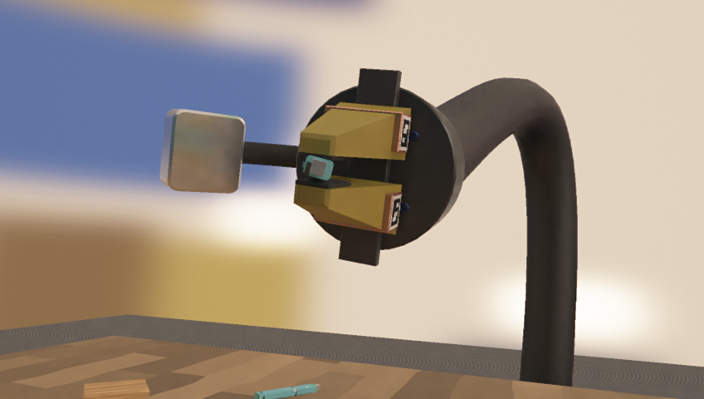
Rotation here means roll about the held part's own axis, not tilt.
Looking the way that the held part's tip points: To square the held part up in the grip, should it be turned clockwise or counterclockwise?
Clockwise
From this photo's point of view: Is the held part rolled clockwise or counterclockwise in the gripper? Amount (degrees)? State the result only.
9.0° clockwise
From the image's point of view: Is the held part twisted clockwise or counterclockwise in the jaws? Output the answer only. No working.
Clockwise
